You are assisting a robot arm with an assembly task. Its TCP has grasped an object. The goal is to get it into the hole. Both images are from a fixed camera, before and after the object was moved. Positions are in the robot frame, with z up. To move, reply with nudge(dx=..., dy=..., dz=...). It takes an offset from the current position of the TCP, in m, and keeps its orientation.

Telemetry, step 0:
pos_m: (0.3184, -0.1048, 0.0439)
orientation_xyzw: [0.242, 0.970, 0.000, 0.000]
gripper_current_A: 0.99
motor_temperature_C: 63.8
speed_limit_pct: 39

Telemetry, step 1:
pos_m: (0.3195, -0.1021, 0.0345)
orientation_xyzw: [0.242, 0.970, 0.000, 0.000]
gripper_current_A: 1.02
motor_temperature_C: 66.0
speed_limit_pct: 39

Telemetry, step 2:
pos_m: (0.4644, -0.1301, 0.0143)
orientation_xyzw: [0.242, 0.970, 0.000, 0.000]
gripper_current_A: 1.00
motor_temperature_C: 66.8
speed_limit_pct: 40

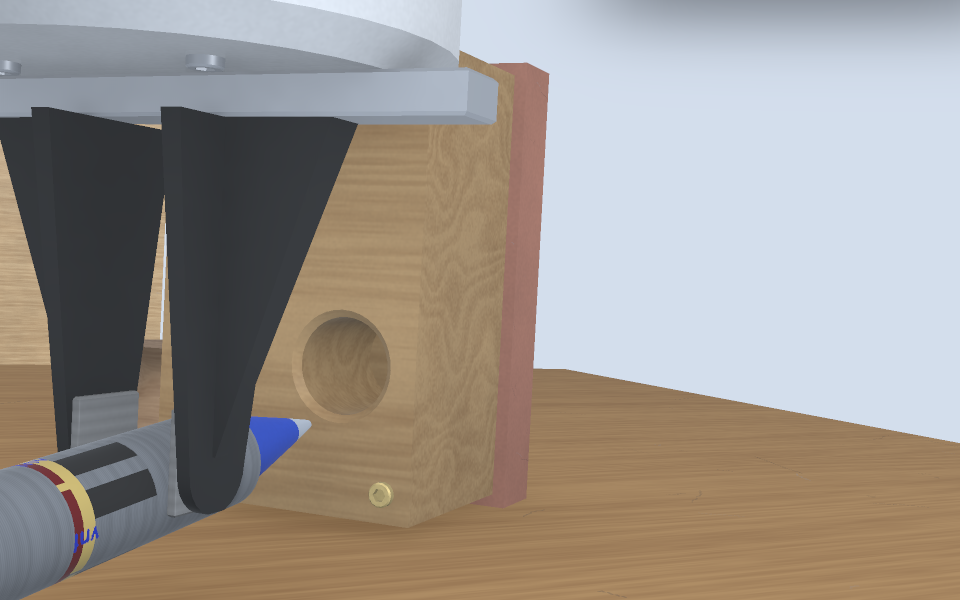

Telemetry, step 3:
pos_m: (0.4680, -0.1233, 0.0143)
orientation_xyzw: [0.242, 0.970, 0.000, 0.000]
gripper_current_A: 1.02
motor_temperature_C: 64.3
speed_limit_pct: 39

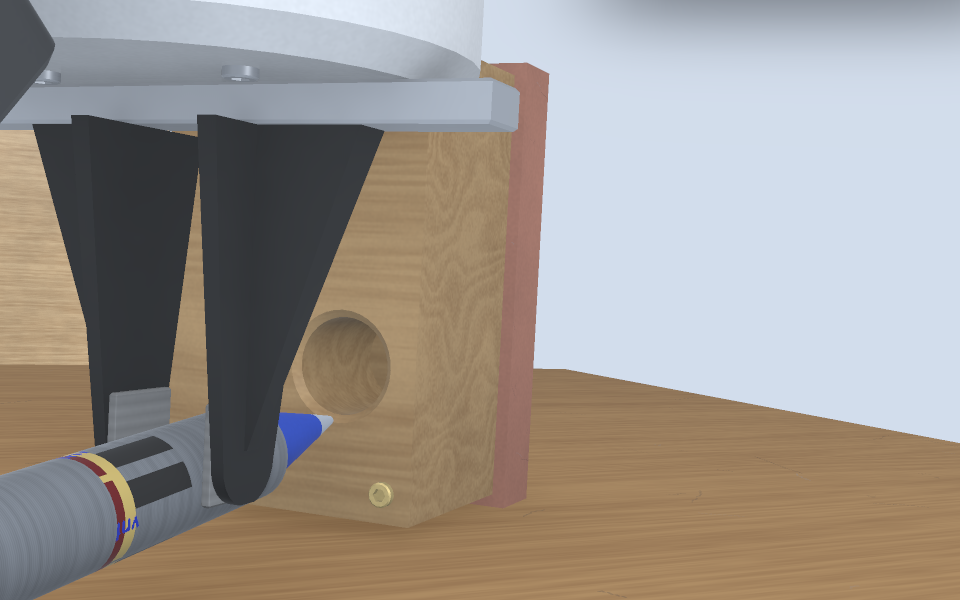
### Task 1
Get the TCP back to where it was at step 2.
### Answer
nudge(dx=-0.0036, dy=-0.0068, dz=0.0000)
